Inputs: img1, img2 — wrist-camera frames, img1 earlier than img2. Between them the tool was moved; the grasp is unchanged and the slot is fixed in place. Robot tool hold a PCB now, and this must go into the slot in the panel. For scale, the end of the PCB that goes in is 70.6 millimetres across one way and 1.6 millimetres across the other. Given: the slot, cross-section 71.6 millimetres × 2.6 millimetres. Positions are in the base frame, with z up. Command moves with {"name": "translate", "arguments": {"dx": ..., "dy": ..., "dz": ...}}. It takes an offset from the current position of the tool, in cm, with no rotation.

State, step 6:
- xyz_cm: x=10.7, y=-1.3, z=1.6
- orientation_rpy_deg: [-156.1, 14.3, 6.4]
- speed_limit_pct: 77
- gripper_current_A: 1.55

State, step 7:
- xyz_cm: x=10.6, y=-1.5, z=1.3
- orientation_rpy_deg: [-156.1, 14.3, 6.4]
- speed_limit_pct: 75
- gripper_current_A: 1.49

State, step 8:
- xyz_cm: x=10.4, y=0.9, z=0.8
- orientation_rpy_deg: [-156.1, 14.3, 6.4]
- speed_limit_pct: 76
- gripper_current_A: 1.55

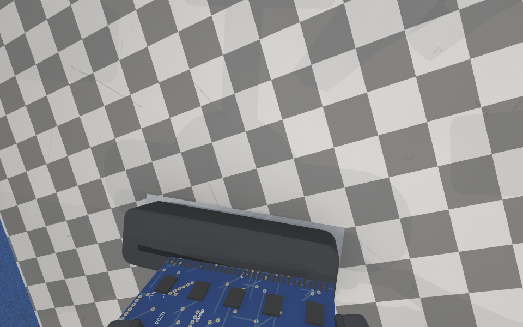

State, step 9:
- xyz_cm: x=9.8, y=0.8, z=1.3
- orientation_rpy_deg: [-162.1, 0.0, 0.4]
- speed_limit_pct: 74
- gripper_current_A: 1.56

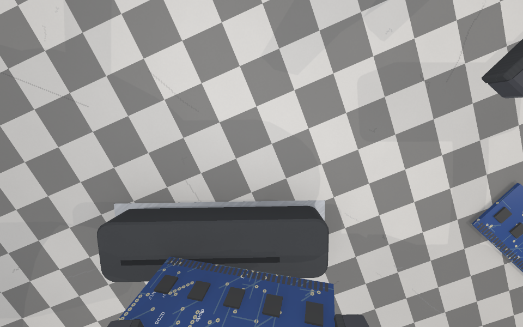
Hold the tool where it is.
{"name": "translate", "arguments": {"dx": 0.0, "dy": 0.0, "dz": 0.0}}
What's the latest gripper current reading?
1.56 A
